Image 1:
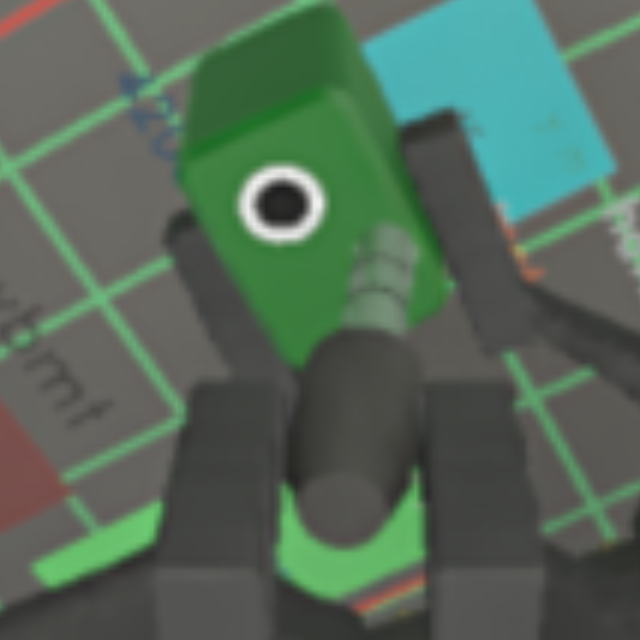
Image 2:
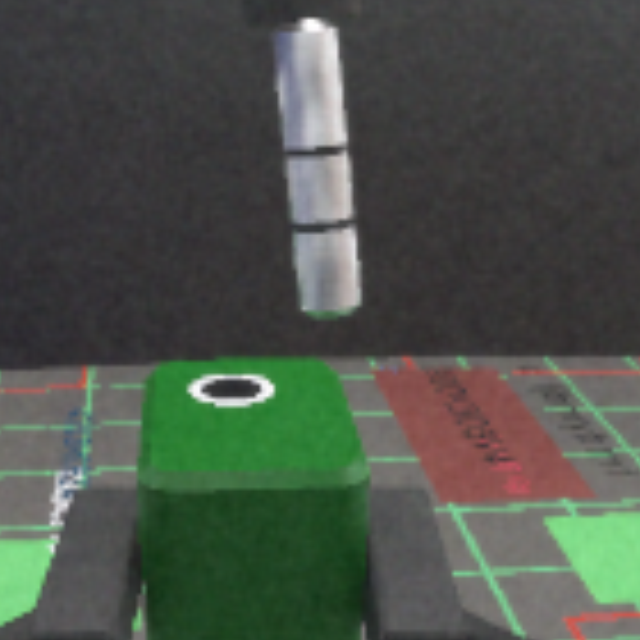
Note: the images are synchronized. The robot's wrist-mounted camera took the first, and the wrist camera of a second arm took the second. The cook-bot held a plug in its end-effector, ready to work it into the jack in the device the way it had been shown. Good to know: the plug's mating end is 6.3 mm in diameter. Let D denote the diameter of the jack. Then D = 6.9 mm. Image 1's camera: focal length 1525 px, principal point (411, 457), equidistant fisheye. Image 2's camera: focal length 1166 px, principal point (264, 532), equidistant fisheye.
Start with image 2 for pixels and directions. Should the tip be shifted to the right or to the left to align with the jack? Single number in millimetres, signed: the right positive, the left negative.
-10.5
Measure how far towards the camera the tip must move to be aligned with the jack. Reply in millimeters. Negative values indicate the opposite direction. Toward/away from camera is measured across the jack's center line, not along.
-4.7
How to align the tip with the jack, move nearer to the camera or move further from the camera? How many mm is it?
4.7 mm further
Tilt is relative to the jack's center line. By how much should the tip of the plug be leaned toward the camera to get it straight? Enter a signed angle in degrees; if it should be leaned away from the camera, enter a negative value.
-4°
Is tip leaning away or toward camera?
toward
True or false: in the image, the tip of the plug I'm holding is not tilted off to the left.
True
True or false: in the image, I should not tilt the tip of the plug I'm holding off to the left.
False
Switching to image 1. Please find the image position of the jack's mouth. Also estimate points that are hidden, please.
(282, 204)
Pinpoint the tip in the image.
(386, 246)
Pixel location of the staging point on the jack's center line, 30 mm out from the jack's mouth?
(281, 331)
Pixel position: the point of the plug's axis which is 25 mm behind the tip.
(368, 354)
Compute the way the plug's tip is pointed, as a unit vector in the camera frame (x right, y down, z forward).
[0.06, -0.53, 0.85]
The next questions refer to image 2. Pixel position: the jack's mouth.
(232, 389)
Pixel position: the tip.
(331, 312)
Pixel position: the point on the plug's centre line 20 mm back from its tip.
(312, 120)
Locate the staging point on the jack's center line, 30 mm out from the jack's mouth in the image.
(230, 118)
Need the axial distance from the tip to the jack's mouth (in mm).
10.5
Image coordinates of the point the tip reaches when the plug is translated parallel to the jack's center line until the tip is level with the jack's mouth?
(328, 406)
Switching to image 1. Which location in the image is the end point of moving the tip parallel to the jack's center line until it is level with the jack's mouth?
(381, 207)
